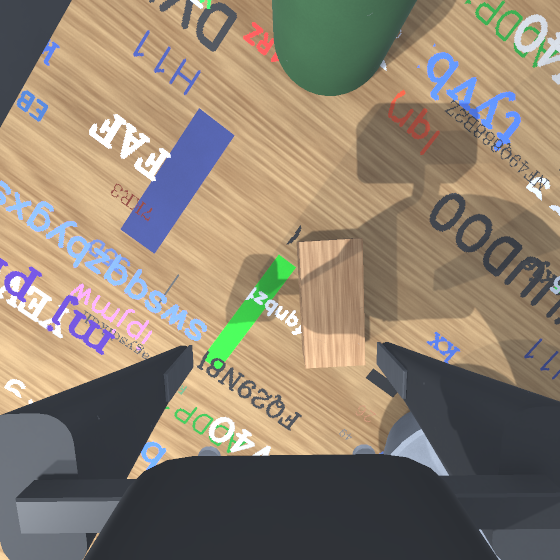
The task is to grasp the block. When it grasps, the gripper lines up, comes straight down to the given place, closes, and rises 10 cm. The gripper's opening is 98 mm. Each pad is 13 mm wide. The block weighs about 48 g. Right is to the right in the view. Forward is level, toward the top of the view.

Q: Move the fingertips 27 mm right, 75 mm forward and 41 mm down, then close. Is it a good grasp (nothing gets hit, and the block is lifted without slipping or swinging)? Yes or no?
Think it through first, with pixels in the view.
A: Open fingertips: [249, 218] and [403, 215]
Their height above the table: 7 mm
Way in: clear.
Between the pads: nothing. They close 8 mm to the side of it.
Answer: No
